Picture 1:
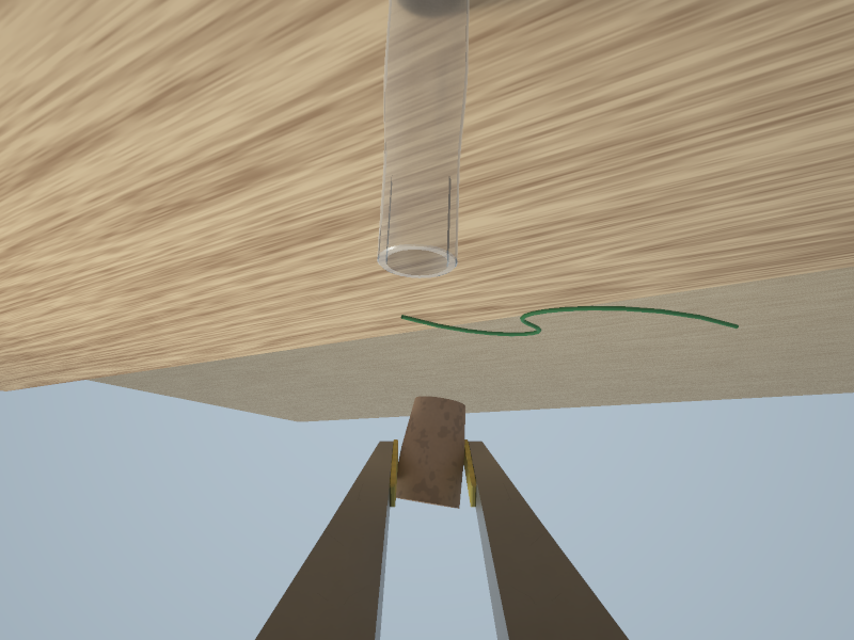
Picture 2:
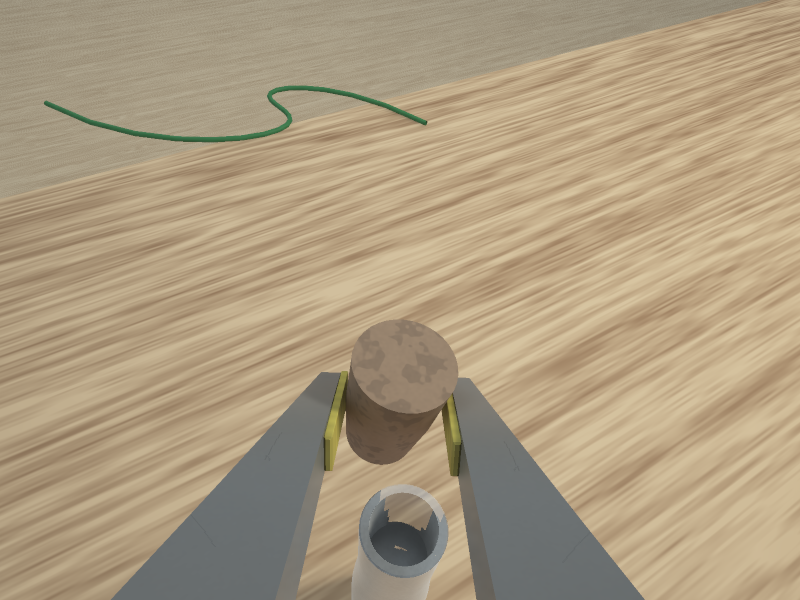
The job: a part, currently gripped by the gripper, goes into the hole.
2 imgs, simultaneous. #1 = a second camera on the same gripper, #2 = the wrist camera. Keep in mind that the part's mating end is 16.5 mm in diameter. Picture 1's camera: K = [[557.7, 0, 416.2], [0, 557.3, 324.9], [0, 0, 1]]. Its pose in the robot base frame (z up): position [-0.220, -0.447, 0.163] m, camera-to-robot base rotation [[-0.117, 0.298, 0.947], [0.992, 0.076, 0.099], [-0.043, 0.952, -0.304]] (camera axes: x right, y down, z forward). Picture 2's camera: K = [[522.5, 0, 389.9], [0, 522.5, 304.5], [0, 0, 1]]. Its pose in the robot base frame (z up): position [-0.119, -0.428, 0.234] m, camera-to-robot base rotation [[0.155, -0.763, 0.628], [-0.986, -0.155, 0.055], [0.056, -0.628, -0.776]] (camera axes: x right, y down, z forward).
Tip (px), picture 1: (440, 402)
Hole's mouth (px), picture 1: (417, 263)
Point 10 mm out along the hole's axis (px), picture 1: (415, 297)
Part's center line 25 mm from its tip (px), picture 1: (425, 498)
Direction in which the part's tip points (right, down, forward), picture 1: [0.16, -0.94, 0.31]
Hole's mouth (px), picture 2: (403, 527)
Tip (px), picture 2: (380, 431)
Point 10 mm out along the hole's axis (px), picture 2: (407, 515)
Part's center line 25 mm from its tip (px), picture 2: (404, 366)
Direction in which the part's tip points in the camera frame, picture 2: [-0.17, 0.61, 0.78]
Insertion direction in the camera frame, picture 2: [-0.06, 0.63, 0.78]
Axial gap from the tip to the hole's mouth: 37.0 mm
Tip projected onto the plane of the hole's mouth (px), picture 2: (374, 495)
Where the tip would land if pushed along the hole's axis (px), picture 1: (444, 274)
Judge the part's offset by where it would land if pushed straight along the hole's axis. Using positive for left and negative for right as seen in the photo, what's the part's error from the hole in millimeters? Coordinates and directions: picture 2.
+8.6 mm
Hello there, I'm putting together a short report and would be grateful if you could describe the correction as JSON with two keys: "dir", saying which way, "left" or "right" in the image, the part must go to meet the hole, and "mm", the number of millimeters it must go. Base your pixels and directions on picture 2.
{"dir": "right", "mm": 8.6}
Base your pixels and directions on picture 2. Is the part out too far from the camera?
Yes
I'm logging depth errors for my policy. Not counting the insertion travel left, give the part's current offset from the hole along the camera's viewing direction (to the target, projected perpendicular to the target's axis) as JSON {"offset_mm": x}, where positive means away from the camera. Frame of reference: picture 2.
{"offset_mm": 6.5}
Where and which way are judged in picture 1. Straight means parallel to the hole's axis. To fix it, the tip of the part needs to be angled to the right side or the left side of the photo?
It needs to be angled to the left side.
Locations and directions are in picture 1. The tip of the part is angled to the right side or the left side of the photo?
It is angled to the right side.
